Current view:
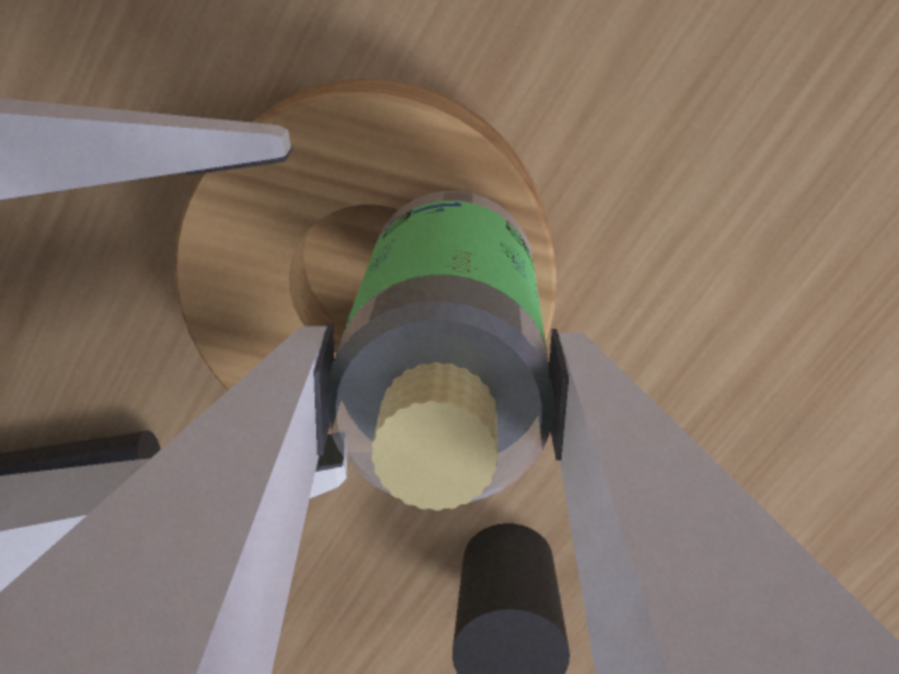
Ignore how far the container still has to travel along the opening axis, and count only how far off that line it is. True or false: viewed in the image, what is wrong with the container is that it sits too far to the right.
True
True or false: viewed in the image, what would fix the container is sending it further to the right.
False
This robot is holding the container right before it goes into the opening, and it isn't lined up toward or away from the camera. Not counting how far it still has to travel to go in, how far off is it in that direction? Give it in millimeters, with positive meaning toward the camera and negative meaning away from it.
+9.1 mm
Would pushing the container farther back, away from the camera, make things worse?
No
